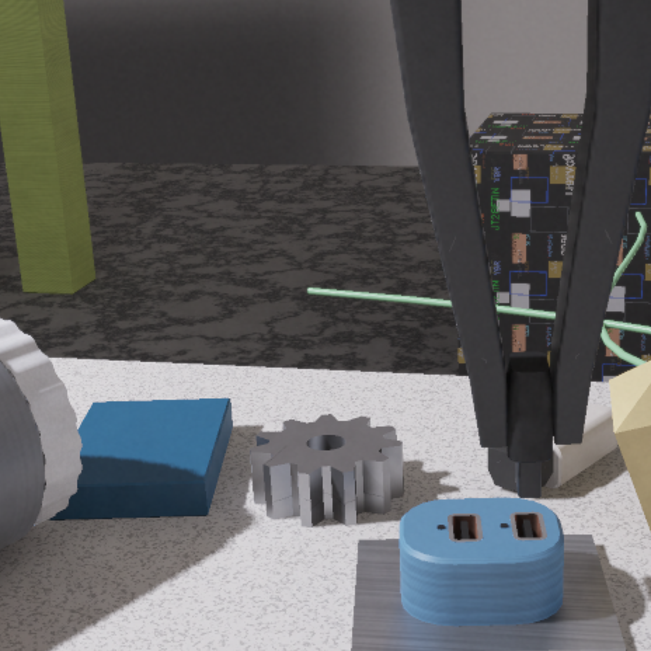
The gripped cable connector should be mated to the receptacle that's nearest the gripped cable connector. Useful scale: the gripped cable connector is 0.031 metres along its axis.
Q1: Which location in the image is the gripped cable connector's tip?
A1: (528, 487)
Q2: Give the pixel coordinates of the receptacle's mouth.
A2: (528, 525)
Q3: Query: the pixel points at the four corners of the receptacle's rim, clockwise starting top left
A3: (514, 514), (537, 513), (543, 538), (518, 538)
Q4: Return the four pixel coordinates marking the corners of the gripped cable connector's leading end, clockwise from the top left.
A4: (514, 476), (537, 476), (541, 498), (518, 498)
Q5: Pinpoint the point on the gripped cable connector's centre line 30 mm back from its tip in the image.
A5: (529, 365)
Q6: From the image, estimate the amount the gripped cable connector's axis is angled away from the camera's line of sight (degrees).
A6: 65°
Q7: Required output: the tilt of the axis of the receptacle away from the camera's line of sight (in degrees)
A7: 63°
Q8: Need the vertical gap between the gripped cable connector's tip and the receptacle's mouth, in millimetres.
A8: 9.5 mm
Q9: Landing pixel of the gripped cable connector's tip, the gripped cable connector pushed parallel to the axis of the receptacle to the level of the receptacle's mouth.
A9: (527, 523)
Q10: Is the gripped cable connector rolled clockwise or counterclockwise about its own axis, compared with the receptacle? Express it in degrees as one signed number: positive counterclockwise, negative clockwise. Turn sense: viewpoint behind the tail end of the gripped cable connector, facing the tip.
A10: -1
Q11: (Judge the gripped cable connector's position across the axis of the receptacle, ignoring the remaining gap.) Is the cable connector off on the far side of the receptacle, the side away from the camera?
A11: Yes
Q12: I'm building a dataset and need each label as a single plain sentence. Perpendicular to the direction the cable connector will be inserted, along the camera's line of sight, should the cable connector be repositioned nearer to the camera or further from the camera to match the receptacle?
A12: It should be repositioned nearer to the camera.
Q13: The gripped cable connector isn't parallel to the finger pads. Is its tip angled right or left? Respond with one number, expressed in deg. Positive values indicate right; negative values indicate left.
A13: -1
